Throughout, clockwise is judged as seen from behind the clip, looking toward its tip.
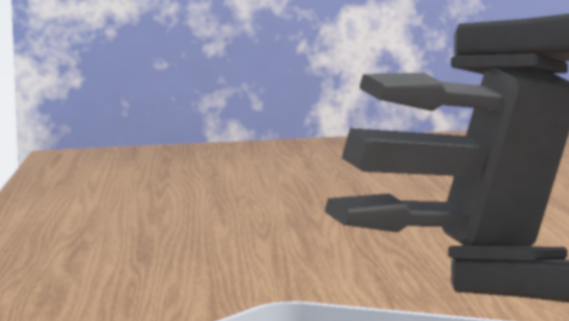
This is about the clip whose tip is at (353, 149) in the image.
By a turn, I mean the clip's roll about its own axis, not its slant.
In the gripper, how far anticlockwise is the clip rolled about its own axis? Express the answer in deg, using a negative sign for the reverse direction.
22.1
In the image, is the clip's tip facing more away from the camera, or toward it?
Toward
